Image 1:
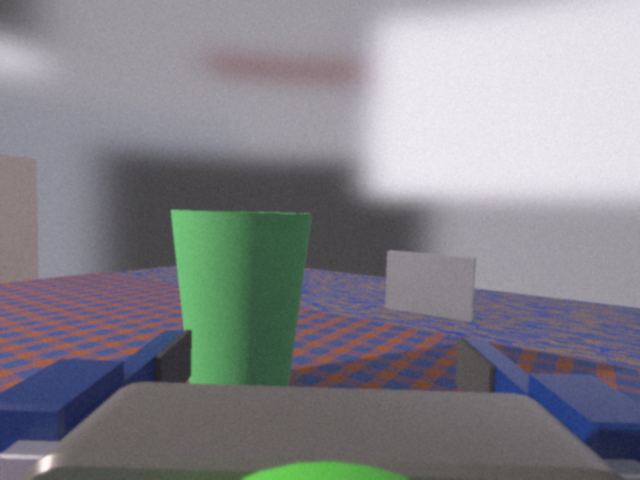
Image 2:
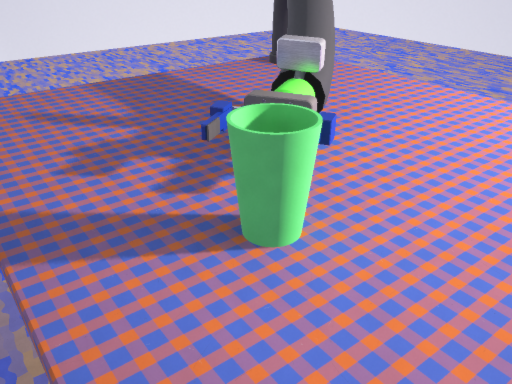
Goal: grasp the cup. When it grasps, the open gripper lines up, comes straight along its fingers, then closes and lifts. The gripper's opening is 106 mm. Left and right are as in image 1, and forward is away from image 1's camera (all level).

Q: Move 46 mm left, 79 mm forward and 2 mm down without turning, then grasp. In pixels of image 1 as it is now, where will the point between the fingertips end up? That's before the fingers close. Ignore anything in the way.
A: (244, 310)

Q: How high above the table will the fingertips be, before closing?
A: 54 mm

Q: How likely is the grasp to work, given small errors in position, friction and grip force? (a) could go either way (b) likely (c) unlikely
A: b
